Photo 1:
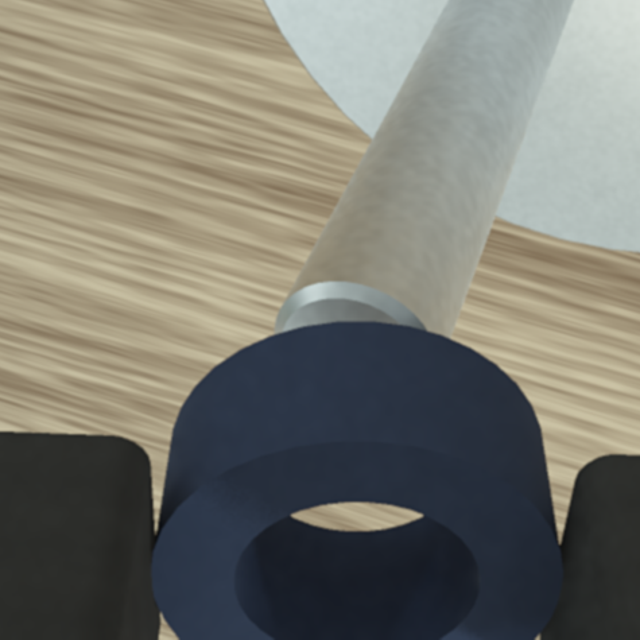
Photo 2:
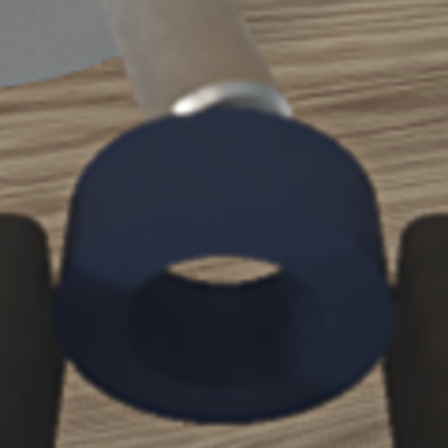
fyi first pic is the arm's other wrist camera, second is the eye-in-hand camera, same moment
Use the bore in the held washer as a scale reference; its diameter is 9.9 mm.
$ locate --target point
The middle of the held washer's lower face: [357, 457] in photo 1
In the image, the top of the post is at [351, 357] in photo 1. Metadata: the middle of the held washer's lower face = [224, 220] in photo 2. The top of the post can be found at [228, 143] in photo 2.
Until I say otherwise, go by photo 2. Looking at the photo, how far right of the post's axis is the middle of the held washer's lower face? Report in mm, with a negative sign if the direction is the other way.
-2
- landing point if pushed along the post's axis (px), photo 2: [194, 147]

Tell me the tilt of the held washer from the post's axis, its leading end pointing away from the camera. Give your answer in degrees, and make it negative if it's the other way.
5
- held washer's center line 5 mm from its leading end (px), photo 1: [357, 546]

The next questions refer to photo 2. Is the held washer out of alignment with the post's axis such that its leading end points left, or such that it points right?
right
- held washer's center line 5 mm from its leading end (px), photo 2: [224, 294]

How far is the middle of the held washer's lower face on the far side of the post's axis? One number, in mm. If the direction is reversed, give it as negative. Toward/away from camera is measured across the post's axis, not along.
-1
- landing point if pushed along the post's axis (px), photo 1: [392, 371]
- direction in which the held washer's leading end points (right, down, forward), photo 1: [0.00, -0.61, 0.80]
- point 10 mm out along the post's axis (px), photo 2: [285, 270]
